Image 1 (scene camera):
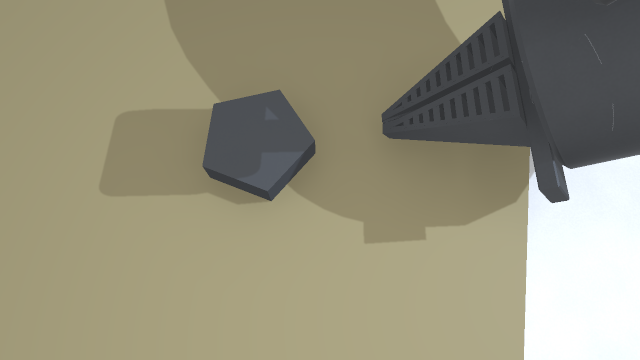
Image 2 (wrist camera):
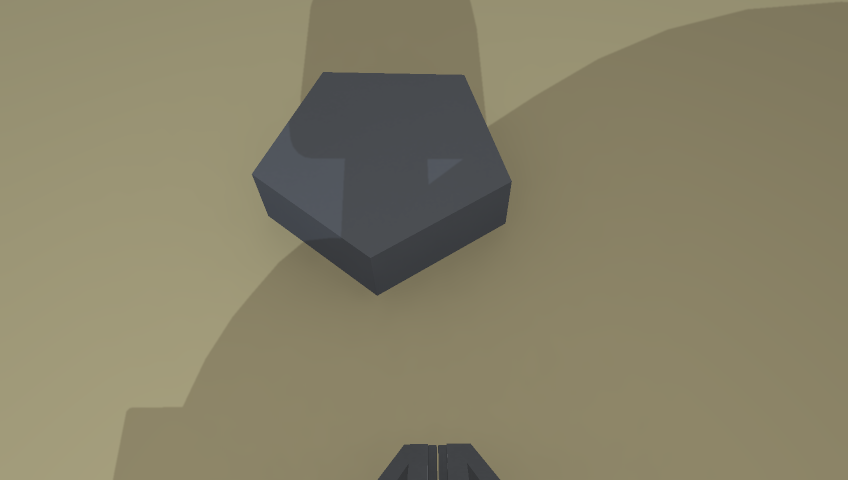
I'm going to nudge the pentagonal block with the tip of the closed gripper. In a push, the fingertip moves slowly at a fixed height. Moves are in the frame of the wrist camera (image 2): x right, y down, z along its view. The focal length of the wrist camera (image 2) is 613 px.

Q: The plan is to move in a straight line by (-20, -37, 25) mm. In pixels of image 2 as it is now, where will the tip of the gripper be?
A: (329, 220)

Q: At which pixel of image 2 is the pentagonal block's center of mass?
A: (386, 168)

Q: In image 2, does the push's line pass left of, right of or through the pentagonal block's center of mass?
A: Left of it

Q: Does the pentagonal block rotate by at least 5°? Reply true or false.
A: true

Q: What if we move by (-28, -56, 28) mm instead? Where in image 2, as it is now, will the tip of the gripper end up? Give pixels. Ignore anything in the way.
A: (288, 122)

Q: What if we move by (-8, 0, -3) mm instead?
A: (383, 469)
